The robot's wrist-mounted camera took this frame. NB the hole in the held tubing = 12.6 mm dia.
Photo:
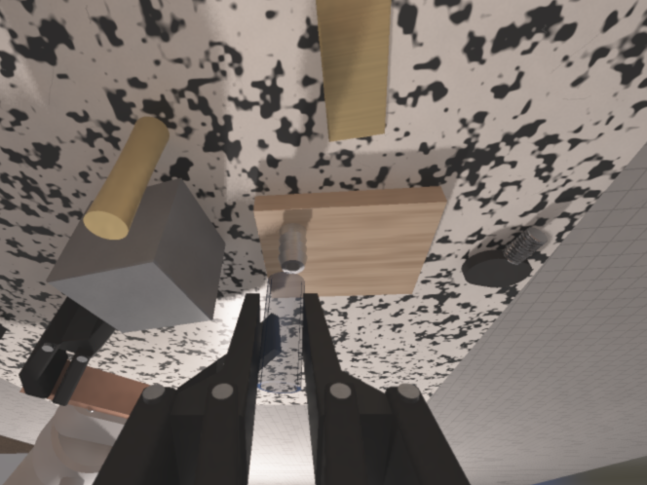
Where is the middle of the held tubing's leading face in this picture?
(286,281)
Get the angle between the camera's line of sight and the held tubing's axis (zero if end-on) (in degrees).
59 deg
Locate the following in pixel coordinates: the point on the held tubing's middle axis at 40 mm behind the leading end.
(279,383)
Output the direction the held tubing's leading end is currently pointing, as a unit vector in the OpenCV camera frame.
[0.07, -0.79, 0.60]
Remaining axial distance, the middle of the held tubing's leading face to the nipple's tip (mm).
4.6 mm
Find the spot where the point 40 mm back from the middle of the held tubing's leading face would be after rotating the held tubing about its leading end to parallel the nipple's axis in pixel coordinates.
(285,382)
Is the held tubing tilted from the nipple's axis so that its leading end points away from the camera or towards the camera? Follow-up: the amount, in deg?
Towards, 3 deg
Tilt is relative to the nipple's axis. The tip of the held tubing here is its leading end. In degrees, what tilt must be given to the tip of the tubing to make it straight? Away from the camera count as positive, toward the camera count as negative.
+3°
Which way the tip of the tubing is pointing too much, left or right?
It points too much to the right.
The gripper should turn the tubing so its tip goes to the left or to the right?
So the tip goes to the left.
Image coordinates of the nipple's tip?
(292,267)
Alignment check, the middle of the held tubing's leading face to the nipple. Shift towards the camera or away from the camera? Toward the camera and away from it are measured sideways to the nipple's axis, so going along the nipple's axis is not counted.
Towards
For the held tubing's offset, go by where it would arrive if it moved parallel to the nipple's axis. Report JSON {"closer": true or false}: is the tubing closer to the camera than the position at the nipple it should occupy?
{"closer": false}
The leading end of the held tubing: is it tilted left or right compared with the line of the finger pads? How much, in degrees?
Right, 4 deg
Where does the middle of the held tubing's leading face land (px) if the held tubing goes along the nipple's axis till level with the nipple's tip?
(286,272)
